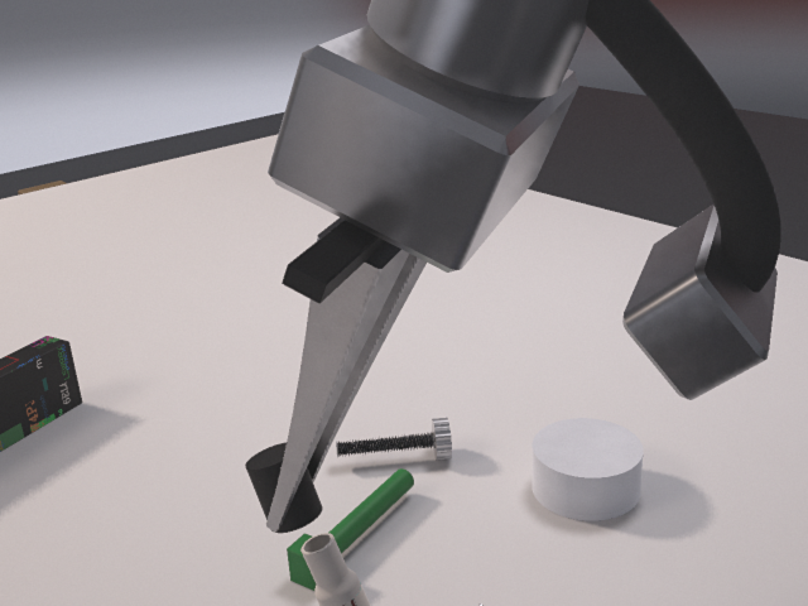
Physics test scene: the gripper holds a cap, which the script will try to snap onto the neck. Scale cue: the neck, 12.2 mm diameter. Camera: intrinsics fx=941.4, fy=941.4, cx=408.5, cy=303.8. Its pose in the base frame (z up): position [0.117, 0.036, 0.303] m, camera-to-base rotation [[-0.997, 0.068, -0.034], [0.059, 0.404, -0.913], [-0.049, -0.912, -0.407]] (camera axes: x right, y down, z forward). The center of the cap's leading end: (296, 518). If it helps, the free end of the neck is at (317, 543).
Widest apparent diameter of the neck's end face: 36 px
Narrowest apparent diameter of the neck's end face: 16 px
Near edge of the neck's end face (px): (320, 550)
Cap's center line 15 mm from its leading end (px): (281, 479)
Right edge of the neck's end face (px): (333, 535)
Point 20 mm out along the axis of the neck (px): (295, 495)
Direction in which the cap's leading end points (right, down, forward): [0.32, 0.92, 0.22]

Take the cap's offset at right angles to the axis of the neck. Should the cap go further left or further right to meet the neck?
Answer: right

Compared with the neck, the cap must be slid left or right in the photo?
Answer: Right

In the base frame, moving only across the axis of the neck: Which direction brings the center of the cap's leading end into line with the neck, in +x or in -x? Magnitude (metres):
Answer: 0.0020 m -x

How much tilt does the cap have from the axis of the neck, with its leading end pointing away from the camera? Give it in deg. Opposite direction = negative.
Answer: -3

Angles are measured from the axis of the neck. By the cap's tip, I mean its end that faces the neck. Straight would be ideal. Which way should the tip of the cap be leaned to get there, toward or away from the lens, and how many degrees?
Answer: Away from the lens, 3°

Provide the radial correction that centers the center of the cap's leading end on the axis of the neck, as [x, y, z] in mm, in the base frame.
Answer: [-2.0, -3.2, 0.2]

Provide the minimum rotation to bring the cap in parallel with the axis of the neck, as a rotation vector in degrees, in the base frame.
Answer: [-4, 2, 1]

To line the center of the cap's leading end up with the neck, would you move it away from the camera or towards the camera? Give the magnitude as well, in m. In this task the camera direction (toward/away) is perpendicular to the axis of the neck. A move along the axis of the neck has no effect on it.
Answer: 0.0025 m away

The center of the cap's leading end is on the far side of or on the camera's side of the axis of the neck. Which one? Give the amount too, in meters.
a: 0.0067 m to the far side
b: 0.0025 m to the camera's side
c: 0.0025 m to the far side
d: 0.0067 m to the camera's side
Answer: b
